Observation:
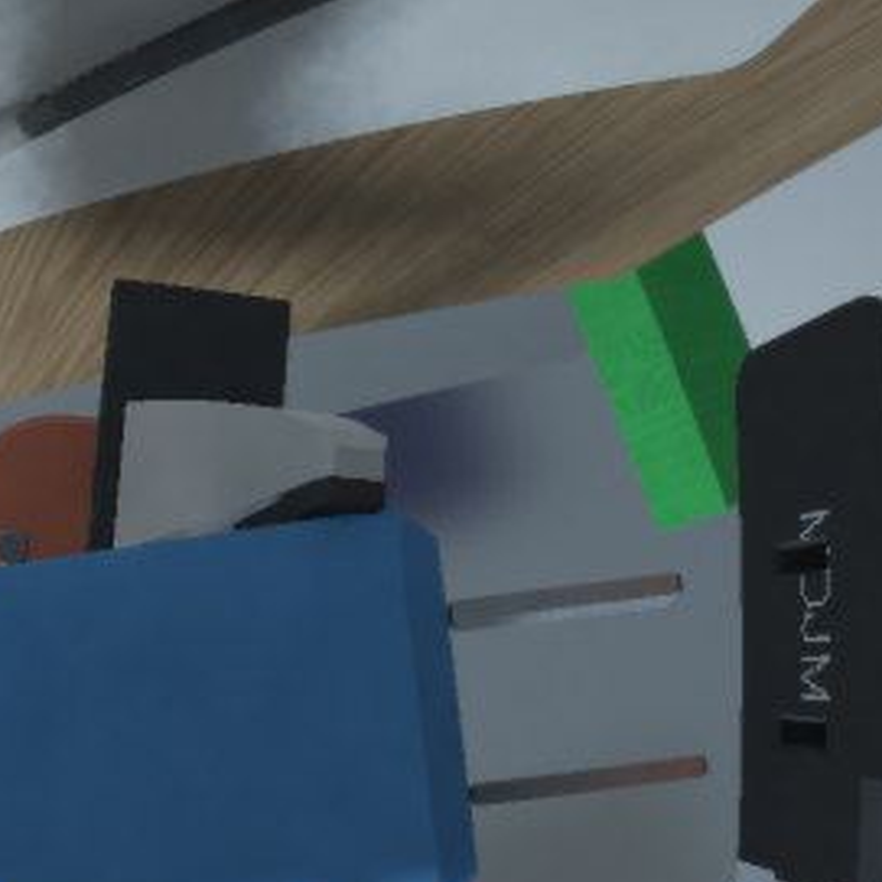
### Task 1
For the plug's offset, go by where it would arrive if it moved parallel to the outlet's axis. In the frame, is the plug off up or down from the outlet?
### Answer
down

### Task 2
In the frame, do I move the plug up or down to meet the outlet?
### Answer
up

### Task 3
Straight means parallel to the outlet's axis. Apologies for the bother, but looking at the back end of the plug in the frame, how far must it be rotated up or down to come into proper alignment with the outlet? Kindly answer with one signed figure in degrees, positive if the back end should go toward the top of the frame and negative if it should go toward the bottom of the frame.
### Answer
+7°

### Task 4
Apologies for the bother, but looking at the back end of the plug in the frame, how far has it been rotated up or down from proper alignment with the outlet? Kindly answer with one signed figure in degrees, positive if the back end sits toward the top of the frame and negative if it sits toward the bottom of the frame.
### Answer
-7°

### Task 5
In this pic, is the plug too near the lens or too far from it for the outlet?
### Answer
Too far

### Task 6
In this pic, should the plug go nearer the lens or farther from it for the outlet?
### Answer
Nearer

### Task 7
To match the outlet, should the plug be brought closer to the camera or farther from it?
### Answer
Closer

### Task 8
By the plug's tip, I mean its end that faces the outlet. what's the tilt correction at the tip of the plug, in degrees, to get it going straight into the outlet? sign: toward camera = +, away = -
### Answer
-15°

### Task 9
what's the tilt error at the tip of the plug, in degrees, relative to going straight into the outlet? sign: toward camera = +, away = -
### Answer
+15°
